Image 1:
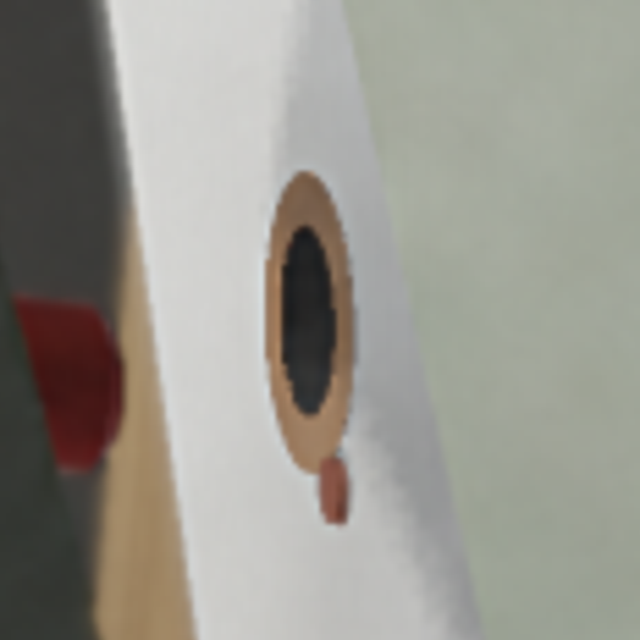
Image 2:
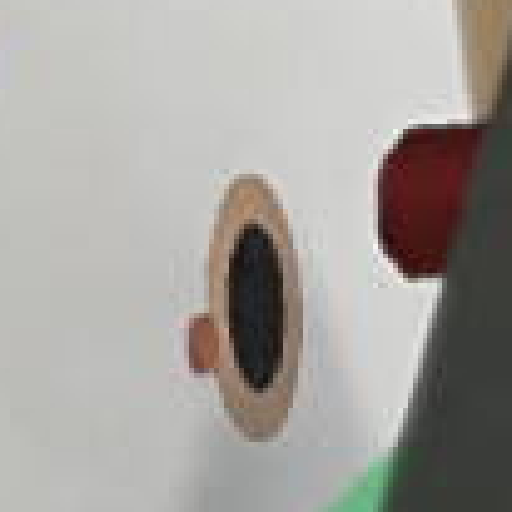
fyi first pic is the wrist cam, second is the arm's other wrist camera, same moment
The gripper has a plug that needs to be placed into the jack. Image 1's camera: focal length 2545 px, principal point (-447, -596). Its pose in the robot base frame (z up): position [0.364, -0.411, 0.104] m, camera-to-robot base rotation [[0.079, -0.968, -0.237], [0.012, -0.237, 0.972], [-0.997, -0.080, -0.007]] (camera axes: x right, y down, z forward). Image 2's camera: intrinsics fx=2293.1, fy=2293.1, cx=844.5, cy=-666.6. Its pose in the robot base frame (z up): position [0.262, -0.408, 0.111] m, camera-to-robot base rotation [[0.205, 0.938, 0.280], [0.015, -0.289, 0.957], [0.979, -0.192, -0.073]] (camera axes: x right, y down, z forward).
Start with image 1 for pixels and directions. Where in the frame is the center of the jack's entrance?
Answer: (307, 320)

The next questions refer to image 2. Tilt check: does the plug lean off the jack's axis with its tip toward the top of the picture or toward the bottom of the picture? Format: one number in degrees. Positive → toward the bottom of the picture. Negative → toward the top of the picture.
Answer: -5

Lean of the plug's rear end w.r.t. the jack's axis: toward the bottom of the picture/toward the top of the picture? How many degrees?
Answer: 5 deg down

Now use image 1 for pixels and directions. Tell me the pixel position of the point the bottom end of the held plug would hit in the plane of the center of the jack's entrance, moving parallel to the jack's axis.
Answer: (291, 404)

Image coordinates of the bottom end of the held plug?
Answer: (109, 390)

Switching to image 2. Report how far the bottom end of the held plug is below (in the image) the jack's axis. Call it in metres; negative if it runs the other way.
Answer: -0.0027

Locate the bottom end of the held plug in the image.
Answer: (390, 204)

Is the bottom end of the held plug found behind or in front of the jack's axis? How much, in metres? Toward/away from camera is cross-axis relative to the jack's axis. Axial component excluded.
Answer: 0.0018 m in front

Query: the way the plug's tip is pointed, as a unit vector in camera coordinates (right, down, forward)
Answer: [-0.99, 0.11, 0.09]

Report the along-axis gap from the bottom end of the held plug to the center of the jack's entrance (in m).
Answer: 0.0062

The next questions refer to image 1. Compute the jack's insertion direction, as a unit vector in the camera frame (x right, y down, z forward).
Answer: [1.00, 0.08, 0.01]

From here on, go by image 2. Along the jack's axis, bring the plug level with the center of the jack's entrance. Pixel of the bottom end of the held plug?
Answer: (232, 231)

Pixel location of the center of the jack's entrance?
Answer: (255, 305)
